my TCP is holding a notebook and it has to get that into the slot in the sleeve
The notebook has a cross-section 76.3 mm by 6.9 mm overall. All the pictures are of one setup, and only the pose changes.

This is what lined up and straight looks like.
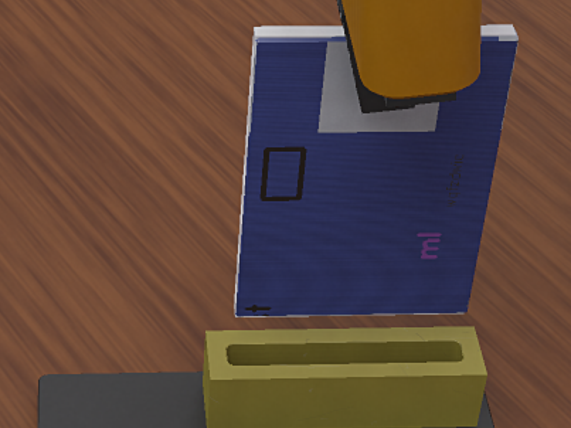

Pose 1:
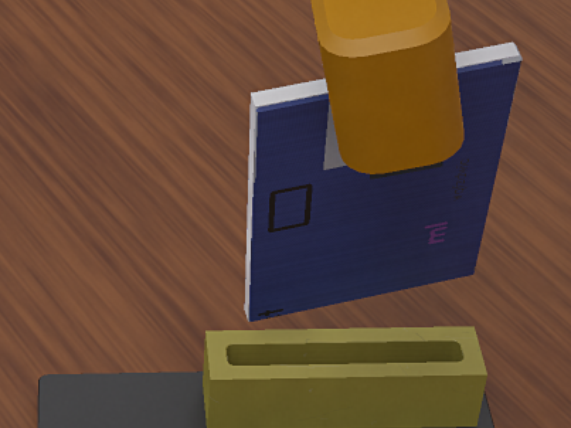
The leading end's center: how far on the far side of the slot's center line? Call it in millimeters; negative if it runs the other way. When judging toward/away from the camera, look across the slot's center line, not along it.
2.0
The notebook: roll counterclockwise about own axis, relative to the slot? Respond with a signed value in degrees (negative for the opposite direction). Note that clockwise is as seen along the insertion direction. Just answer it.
10.2
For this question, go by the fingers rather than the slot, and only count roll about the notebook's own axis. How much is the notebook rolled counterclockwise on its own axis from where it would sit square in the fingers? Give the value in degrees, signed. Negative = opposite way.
9.8
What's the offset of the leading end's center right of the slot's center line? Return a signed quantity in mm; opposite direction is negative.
2.2
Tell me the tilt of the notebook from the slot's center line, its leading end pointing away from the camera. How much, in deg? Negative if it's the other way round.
14.5
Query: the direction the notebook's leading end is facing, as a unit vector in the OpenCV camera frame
[0.02, 0.61, 0.79]

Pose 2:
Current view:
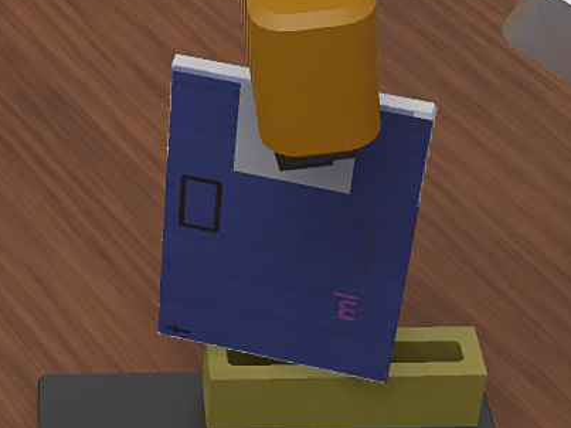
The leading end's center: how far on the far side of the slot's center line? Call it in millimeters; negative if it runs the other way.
-13.9
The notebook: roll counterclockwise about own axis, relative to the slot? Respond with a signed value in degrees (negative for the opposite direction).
-17.6
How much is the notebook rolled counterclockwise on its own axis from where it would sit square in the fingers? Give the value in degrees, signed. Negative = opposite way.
-17.6
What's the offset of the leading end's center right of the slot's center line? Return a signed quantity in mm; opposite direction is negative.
-23.7
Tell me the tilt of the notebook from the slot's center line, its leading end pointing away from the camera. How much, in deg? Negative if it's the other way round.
1.3
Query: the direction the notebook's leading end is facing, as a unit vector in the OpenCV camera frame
[-0.04, 0.77, 0.63]

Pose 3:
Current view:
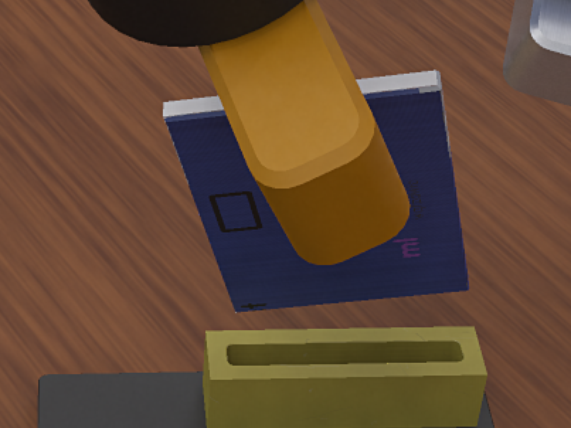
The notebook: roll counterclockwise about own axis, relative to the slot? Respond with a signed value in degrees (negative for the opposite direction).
-5.3
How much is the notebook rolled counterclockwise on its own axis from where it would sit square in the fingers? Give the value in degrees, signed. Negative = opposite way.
-17.8
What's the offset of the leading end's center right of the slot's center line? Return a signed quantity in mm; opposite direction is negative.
-0.6
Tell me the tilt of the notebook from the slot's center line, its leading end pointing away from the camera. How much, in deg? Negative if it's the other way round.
18.4
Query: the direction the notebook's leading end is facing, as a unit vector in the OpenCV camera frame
[0.21, 0.57, 0.79]

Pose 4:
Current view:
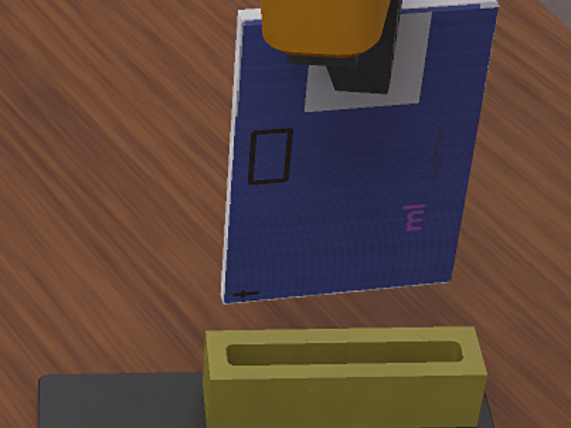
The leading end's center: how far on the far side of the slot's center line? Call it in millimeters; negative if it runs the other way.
3.3
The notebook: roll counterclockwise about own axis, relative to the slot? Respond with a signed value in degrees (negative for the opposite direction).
6.4
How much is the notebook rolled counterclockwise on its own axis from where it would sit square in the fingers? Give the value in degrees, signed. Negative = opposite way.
23.6
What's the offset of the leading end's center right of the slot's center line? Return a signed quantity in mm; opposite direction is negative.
-5.4
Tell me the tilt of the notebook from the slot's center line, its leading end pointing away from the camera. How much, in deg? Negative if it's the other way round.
0.1
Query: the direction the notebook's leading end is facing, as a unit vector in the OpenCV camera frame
[-0.03, 0.79, 0.62]

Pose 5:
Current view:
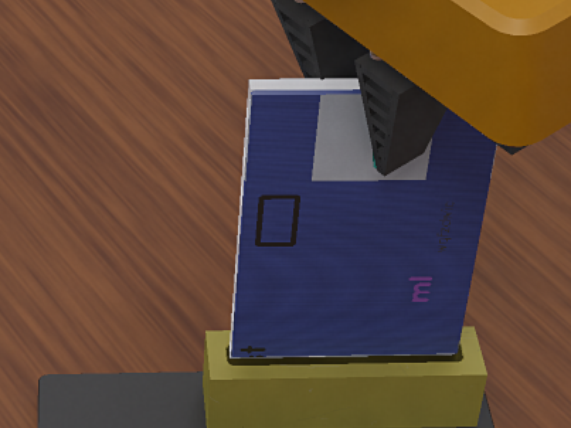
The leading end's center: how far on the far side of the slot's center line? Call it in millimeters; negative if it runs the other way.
0.3
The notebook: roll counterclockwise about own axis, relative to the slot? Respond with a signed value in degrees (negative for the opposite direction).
0.0
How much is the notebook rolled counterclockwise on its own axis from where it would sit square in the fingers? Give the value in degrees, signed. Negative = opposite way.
-31.4
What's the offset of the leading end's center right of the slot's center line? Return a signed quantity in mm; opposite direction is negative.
-0.5
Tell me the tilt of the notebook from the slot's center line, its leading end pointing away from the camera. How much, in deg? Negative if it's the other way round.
-0.2
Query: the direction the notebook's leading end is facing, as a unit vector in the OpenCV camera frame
[-0.03, 0.79, 0.61]

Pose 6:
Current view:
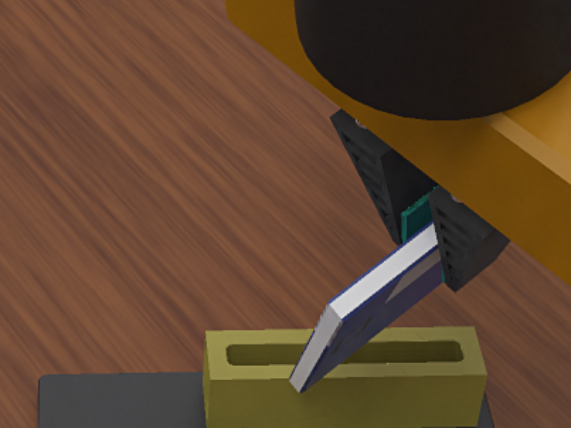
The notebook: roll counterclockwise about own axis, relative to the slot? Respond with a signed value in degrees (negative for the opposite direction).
35.9
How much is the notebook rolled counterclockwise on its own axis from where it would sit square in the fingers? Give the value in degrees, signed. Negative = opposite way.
-3.8
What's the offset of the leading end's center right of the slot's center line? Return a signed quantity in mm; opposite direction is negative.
11.0
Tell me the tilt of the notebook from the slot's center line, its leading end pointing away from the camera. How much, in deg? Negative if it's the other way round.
32.9
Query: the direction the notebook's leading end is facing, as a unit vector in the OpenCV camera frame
[-0.03, 0.32, 0.95]

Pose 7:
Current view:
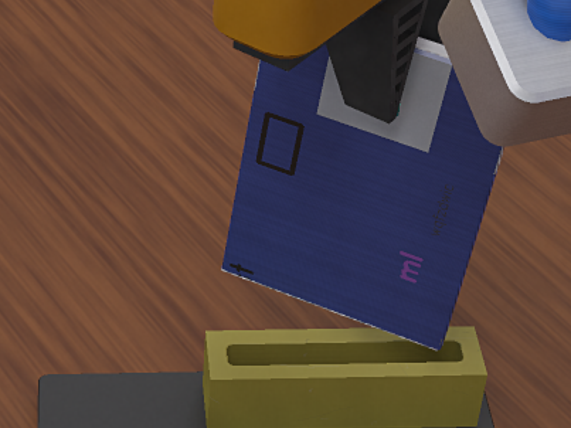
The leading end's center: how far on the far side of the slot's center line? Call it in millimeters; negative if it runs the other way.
0.7
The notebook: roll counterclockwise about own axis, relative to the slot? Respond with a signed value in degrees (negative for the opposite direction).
-25.6
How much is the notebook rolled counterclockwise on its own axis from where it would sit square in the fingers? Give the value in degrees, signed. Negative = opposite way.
16.1
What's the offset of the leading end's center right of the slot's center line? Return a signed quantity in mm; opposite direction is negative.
-6.4
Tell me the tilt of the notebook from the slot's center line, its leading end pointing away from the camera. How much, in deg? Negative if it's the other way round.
1.1
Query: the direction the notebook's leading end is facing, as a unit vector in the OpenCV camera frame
[-0.11, 0.76, 0.64]
